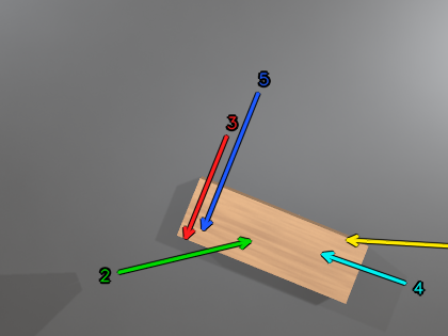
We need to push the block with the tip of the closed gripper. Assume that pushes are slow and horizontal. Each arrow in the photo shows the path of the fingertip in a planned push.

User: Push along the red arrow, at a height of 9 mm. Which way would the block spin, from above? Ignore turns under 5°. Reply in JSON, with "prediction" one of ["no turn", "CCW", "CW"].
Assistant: {"prediction": "CCW"}
